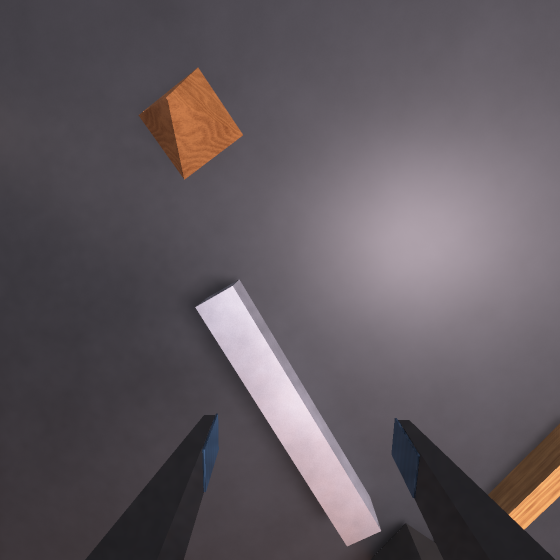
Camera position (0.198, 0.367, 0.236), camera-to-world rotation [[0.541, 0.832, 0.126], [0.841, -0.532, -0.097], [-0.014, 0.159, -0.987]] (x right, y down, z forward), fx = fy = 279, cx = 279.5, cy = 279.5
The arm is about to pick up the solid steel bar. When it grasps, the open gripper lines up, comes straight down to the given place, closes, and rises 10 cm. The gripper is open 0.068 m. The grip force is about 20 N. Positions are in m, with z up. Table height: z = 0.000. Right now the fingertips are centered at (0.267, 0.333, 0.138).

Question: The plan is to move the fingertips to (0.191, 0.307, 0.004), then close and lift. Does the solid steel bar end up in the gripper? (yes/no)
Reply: no
